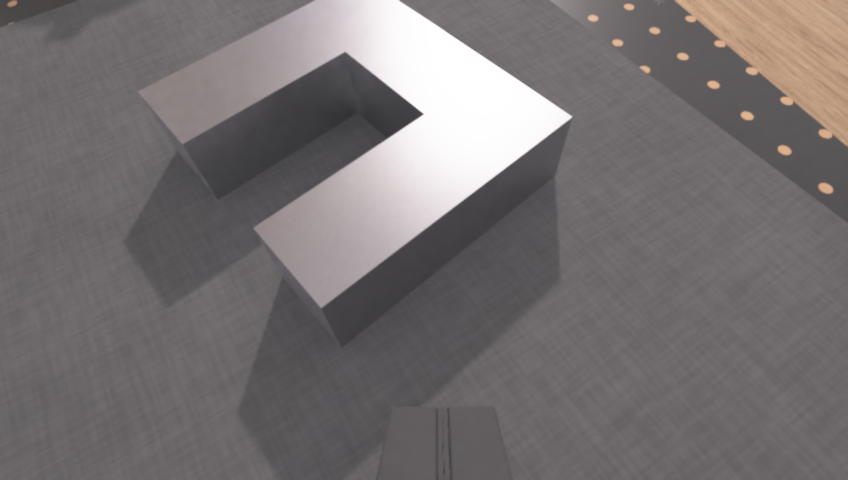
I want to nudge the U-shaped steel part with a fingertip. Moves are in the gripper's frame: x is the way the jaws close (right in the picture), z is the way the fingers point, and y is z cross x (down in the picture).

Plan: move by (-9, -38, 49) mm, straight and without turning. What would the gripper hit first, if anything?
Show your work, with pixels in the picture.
Path of the gripper's tip: (443, 438) to (404, 204)
Height above the table: 15 mm to 15 mm
After 33 mm, a finger hits the U-shaped steel part at (376, 273).
Answer: The U-shaped steel part

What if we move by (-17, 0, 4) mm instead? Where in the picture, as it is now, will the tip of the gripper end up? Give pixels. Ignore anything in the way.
(365, 427)

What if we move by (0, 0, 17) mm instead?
(442, 390)

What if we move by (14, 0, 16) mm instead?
(499, 390)
